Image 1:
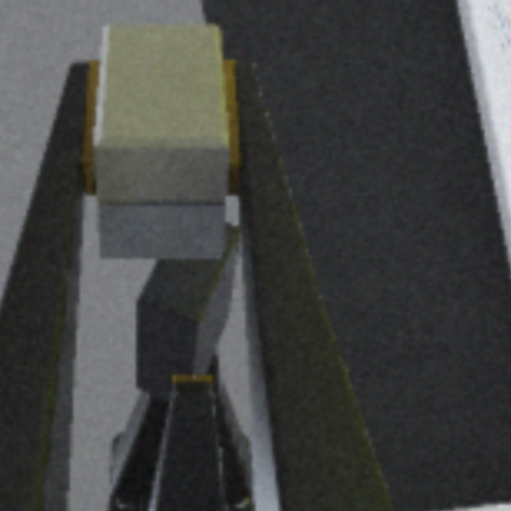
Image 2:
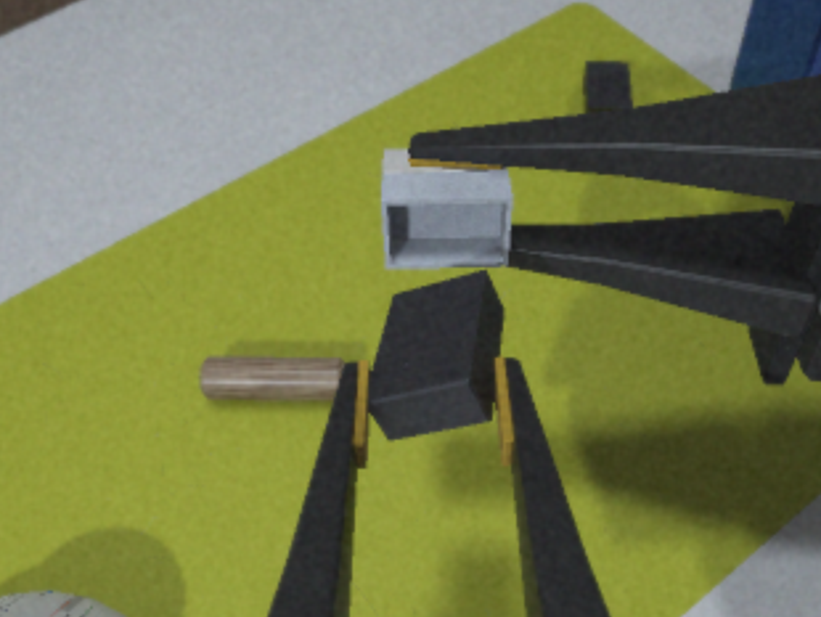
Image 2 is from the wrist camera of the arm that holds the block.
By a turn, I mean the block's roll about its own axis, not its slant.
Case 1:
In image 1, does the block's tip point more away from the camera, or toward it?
Toward
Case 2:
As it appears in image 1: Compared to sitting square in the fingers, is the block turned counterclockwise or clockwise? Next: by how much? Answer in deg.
23 degrees clockwise
